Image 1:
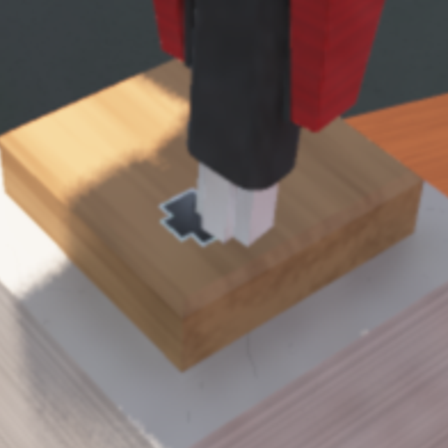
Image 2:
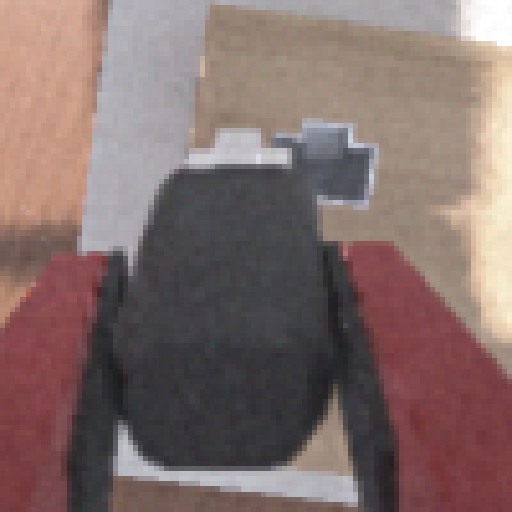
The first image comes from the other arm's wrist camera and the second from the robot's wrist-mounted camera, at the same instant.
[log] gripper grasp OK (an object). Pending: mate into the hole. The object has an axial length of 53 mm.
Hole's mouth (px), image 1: (198, 216)
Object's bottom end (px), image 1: (233, 219)
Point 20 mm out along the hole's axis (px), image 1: (199, 130)
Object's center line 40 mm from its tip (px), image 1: (253, 31)
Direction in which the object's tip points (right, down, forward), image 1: [-0.07, 0.70, 0.71]
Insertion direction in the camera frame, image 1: [-0.04, 0.73, 0.68]
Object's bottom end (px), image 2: (241, 175)
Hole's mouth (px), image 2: (321, 170)
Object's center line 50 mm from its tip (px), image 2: (219, 388)
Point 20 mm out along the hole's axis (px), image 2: (338, 231)
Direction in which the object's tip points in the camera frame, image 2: [0.05, -0.17, 0.98]
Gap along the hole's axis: 7.2 mm
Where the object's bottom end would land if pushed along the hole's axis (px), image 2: (239, 156)
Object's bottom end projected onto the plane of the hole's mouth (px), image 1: (232, 249)
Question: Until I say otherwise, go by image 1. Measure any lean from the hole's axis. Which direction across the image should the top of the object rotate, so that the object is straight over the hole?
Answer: Left
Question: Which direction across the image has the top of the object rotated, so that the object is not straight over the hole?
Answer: Right
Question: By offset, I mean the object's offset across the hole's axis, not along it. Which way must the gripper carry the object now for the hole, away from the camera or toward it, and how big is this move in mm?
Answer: Away from the camera, 8.1 mm.
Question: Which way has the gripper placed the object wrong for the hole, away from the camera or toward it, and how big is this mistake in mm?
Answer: Toward the camera, 8.1 mm.
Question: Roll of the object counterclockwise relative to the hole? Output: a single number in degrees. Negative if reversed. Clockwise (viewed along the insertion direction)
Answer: 10
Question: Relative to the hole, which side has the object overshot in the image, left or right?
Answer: Right
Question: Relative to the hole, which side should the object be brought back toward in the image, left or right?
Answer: Left
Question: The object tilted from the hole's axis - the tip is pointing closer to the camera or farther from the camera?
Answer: Farther
